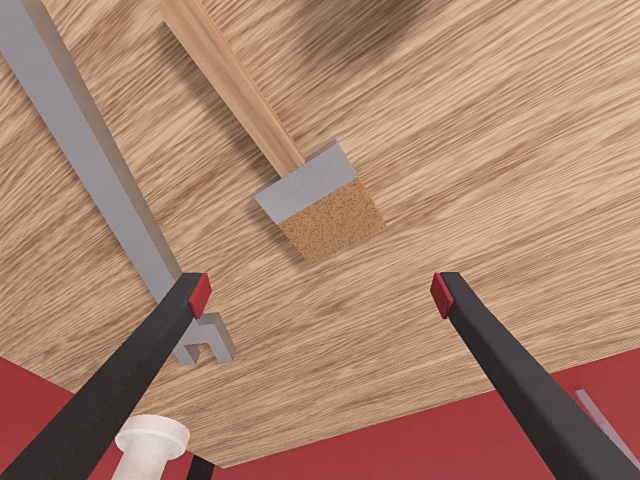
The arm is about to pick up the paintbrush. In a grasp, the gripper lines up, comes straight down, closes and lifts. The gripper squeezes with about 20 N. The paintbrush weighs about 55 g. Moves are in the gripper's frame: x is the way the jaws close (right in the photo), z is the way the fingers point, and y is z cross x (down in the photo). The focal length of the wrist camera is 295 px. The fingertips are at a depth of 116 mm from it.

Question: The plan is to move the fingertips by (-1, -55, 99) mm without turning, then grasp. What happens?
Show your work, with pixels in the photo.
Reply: Open fingertips: (242, 93) and (395, 93)
Their height above the table: 9 mm
Way in: a finger hits the paintbrush at (239, 85).
Answer: A finger hits the paintbrush on the way in.
